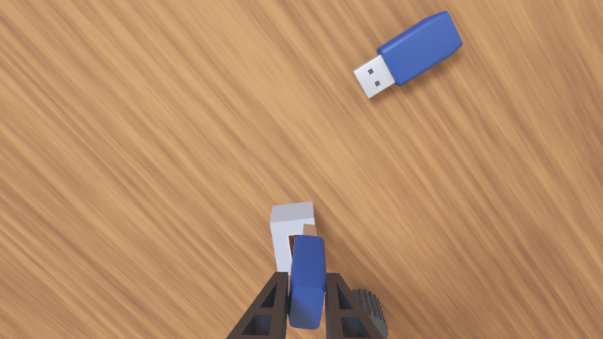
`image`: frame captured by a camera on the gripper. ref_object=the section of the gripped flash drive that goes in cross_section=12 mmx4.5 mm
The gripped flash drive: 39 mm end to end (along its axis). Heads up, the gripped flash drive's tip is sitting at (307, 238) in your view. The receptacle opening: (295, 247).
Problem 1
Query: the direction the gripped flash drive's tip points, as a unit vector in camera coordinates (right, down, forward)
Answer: [0.02, -0.33, 0.94]
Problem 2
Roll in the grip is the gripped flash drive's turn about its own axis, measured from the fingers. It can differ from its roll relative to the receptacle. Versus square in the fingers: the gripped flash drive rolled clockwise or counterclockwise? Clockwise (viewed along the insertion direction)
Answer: clockwise
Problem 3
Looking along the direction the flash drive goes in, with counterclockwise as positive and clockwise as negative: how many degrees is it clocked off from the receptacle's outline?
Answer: -13°
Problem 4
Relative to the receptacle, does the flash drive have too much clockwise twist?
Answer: Yes.
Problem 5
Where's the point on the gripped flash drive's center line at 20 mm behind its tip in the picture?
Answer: (307, 269)
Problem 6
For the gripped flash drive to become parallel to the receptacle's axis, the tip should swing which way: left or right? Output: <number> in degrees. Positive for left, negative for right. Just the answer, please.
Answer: 2
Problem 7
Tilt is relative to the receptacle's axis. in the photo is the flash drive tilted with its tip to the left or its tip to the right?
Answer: right
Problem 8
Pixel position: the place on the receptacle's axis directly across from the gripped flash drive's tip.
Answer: (295, 266)
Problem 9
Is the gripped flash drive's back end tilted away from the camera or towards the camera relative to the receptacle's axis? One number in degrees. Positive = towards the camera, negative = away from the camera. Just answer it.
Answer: -1
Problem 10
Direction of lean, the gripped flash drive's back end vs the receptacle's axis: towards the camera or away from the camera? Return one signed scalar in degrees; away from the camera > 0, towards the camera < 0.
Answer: 1
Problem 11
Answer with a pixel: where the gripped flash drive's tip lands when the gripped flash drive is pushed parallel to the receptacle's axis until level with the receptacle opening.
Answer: (307, 221)
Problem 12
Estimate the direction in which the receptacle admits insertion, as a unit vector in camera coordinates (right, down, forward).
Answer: [0.00, -0.32, 0.95]
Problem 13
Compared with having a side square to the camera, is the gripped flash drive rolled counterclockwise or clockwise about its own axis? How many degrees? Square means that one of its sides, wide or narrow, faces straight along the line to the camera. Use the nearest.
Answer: clockwise, 6 degrees
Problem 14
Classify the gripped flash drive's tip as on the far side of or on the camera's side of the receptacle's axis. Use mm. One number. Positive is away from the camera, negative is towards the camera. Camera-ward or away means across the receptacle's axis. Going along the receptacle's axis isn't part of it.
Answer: -12.0
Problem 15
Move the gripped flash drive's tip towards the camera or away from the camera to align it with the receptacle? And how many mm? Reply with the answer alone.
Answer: away, 12.0 mm
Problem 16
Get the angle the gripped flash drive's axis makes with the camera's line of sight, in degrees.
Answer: 30 degrees
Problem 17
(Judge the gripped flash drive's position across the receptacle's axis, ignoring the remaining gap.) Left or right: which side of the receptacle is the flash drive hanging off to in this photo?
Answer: right
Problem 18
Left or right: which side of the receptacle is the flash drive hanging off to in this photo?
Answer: right
